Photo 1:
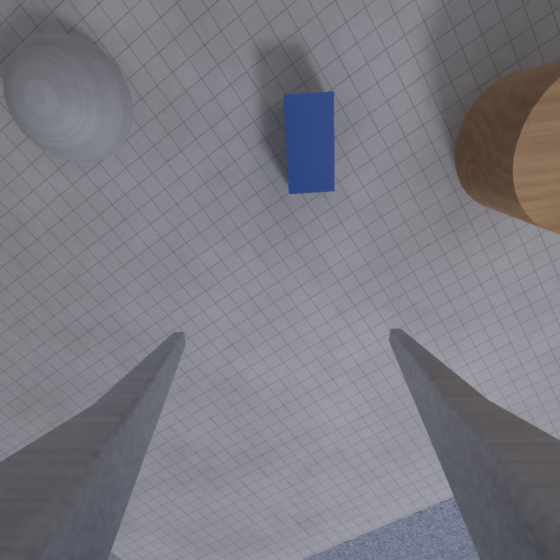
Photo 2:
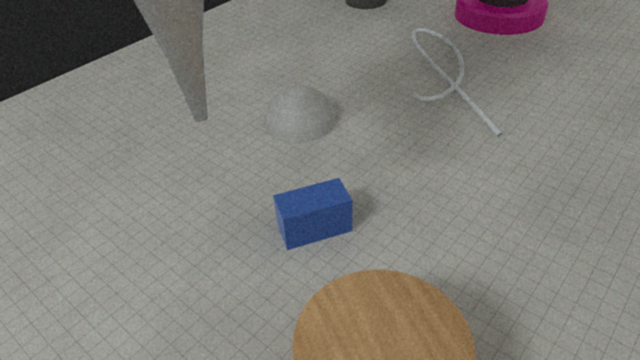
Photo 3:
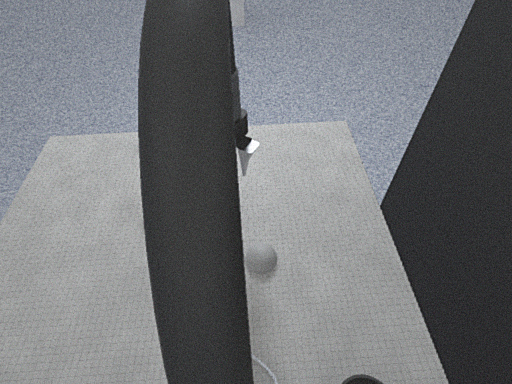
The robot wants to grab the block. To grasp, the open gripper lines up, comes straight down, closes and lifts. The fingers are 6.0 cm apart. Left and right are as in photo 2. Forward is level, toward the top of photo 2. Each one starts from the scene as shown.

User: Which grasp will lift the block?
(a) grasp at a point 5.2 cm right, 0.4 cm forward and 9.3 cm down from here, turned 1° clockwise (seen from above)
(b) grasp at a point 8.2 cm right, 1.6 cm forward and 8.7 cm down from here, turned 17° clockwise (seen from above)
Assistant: (a)

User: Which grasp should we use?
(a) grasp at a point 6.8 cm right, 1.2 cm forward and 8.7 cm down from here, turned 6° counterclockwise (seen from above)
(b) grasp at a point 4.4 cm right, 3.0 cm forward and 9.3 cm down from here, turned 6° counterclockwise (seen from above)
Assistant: (a)

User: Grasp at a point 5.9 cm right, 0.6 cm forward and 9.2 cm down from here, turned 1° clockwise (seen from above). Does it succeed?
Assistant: Yes
